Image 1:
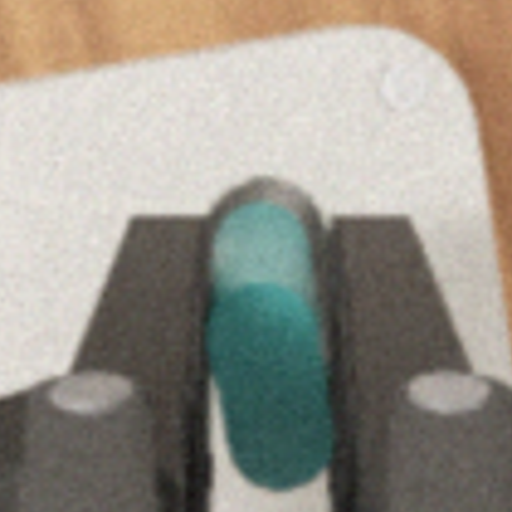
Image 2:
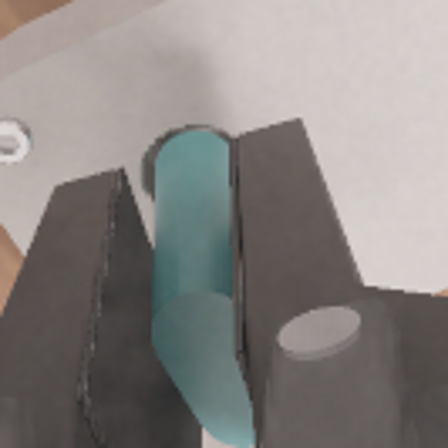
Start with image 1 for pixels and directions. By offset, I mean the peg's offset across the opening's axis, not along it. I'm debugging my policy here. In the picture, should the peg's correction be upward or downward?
Upward
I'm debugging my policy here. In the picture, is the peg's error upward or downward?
Downward
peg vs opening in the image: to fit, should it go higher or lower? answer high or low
high
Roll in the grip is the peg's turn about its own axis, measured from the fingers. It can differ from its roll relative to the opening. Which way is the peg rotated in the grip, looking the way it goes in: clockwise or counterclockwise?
counterclockwise
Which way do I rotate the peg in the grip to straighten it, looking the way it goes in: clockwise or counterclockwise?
clockwise
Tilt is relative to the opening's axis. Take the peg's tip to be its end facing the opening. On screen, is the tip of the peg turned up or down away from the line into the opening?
up
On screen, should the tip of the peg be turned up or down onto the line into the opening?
down
